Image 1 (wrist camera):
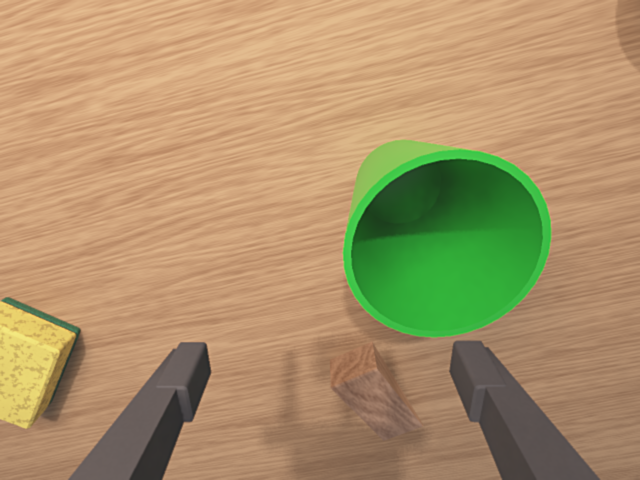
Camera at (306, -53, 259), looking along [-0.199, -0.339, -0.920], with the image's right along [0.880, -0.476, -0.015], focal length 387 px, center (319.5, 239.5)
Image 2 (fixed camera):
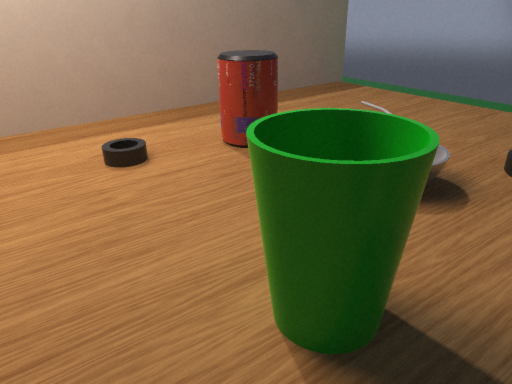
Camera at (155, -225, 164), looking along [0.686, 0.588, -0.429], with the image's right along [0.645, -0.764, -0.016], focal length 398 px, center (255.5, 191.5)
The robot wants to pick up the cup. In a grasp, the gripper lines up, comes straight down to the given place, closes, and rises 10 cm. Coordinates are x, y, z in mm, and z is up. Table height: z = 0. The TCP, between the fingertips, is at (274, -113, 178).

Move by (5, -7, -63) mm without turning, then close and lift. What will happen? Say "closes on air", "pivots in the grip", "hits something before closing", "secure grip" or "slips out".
closes on air
